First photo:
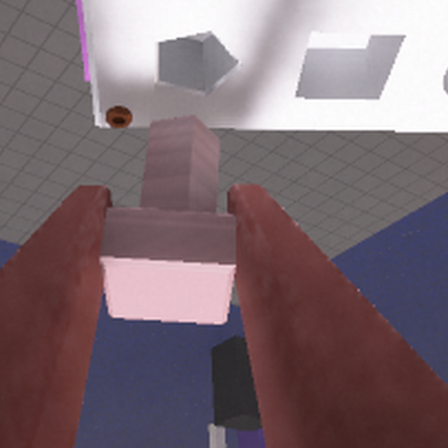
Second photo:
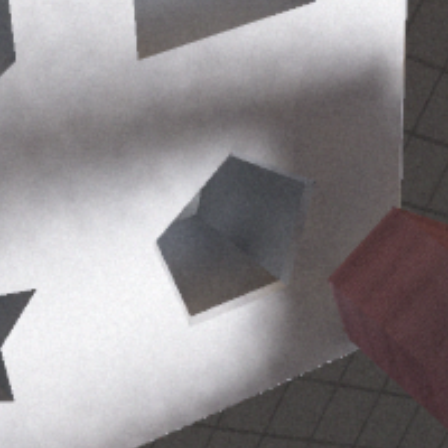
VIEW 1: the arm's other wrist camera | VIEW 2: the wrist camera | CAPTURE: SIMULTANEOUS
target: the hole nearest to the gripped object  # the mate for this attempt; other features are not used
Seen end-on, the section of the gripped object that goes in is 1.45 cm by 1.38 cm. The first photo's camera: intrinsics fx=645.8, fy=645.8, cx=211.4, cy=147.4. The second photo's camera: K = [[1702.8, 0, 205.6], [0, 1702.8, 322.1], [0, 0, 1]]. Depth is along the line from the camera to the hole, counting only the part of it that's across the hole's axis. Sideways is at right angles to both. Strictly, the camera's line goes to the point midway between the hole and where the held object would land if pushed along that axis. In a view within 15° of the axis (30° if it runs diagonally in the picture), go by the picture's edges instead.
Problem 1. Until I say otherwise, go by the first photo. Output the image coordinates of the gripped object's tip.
[182, 137]

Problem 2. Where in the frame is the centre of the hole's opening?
[194, 64]

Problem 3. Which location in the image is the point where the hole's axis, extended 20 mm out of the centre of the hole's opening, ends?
[196, 143]

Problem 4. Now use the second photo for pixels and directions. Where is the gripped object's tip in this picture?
[389, 271]

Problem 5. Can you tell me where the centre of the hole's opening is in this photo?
[236, 239]

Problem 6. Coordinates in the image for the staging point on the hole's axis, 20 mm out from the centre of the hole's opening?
[365, 339]

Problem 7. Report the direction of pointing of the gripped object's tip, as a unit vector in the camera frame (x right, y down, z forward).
[-0.54, -0.54, 0.64]

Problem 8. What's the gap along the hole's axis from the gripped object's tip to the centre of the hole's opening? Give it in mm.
10.4 mm

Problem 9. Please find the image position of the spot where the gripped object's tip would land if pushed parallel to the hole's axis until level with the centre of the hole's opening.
[323, 224]

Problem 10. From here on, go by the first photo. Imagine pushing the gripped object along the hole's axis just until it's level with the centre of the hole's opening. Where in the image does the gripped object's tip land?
[181, 99]

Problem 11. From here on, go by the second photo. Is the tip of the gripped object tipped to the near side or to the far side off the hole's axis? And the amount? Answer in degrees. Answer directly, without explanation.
3° to the near side

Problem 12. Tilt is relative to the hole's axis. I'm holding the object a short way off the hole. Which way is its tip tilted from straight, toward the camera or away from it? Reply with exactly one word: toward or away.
toward

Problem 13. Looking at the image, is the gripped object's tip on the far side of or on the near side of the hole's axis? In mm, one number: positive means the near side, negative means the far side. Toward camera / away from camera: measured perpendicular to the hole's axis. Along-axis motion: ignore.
-8.3

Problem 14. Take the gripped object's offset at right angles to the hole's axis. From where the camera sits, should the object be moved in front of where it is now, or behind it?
in front

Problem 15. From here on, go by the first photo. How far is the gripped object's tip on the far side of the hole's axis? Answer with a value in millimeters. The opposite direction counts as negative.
10.0

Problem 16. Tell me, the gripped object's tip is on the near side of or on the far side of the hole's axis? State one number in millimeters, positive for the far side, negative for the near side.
10.0
